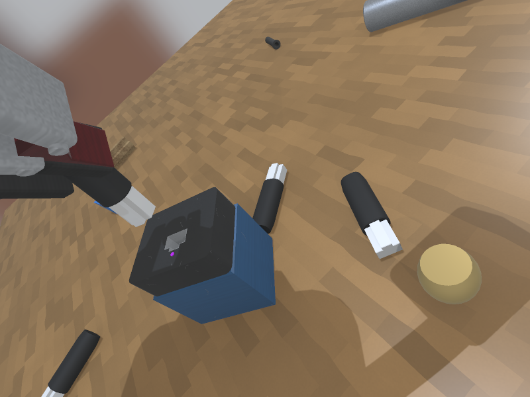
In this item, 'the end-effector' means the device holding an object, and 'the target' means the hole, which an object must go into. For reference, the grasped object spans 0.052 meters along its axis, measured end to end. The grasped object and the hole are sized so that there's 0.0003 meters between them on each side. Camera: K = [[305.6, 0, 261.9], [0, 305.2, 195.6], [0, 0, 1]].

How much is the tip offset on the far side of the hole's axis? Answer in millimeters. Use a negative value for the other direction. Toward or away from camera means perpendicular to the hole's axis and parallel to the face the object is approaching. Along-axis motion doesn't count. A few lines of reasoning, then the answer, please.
Tip at [144, 216], hole at [175, 239]
Gap along the axis ≈ 19.6 mm
Pushed straight in, it lands at [174, 237]
Its miss has a component of 1.9 px to the far side
Scale that way ≈ 1.13 px/mm
Offset = 1.9 / 1.13 = 1.7 mm
Final answer: 1.7

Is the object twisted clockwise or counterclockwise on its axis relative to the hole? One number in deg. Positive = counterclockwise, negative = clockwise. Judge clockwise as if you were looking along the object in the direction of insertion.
-2
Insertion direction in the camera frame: [0.51, 0.58, 0.63]
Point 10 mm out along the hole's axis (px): [161, 228]
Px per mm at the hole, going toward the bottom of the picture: 2.1
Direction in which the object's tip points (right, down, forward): [0.48, 0.63, 0.61]
